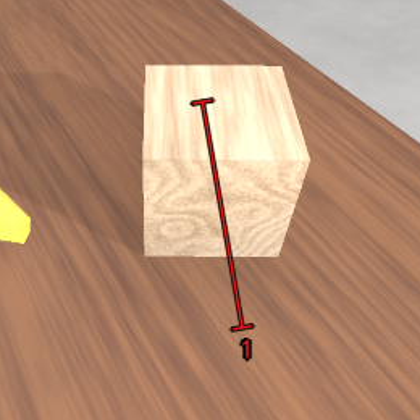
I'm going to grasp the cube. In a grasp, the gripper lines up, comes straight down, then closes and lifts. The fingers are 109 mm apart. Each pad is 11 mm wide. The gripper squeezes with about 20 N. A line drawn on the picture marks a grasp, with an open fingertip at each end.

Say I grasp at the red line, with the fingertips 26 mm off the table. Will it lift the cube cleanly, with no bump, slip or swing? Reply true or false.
true
